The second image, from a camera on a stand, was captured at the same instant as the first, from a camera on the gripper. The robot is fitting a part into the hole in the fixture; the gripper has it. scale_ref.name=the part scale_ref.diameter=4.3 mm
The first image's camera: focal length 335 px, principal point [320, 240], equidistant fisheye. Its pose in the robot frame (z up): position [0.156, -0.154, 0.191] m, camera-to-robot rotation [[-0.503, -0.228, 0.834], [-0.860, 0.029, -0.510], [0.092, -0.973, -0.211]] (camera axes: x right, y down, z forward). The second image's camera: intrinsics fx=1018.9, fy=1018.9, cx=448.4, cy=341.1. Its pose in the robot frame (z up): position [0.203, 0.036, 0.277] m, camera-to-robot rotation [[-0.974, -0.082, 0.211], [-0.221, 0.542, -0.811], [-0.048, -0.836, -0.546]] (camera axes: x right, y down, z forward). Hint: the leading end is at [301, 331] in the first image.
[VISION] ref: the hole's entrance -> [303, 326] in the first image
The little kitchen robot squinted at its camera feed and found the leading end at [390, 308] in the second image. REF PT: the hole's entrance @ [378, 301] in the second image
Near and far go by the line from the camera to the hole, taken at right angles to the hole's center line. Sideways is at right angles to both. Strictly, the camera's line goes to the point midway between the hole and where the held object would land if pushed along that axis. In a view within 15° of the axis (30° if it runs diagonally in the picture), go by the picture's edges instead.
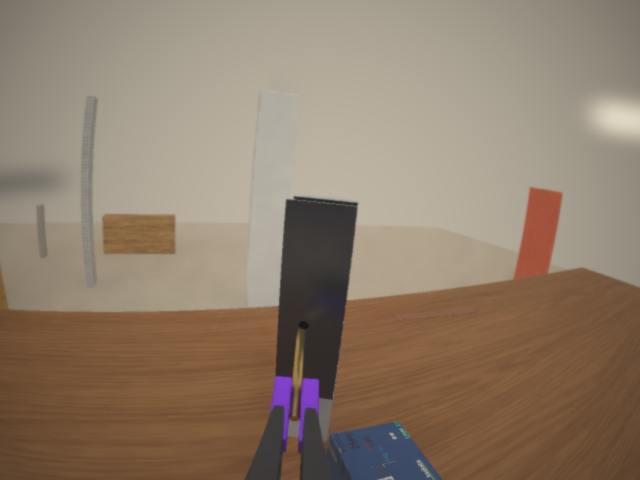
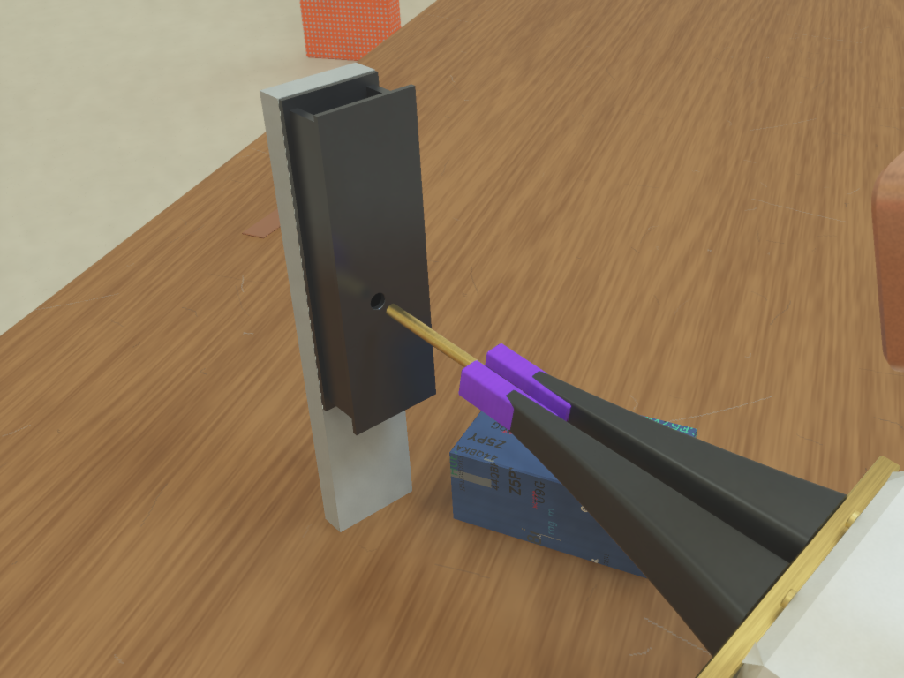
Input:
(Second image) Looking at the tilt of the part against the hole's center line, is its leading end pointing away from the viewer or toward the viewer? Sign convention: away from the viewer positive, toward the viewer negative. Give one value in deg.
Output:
-14
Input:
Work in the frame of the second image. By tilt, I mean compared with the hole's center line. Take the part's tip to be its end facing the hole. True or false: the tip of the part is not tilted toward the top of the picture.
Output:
False
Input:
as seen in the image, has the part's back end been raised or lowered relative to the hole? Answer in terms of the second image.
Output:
it's been lowered.
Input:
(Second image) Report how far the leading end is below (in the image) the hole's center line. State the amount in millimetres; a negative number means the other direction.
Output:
0.0
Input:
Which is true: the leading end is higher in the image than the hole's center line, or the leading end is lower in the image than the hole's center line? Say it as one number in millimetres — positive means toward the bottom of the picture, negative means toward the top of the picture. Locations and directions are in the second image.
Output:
0.0
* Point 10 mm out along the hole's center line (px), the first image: [300, 334]
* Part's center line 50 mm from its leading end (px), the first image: [295, 407]
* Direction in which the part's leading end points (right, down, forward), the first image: [0.01, -0.40, 0.92]
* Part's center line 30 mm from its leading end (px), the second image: [459, 356]
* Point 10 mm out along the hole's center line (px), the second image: [396, 312]
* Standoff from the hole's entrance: 6.8 mm
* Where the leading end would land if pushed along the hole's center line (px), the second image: [378, 301]
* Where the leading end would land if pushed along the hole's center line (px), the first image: [303, 325]
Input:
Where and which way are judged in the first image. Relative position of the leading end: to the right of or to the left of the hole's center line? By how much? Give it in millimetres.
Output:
0.0 mm
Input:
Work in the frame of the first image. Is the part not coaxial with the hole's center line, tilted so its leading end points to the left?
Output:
Yes
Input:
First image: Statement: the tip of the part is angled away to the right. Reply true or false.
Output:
false
